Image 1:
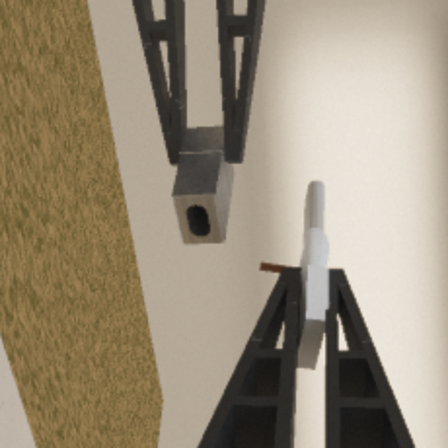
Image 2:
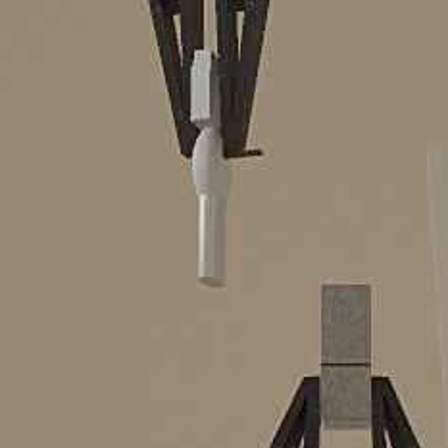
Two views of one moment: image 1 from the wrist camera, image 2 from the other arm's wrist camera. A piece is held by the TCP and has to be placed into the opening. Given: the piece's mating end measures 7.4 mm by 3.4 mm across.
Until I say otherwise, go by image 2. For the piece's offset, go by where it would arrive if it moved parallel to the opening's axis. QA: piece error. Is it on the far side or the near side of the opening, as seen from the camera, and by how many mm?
Near side, 3.8 mm

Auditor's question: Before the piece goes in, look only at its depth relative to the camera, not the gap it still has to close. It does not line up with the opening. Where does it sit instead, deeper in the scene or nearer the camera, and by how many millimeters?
Nearer the camera, 3.8 mm

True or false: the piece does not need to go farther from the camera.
False

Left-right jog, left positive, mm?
-24.6 mm
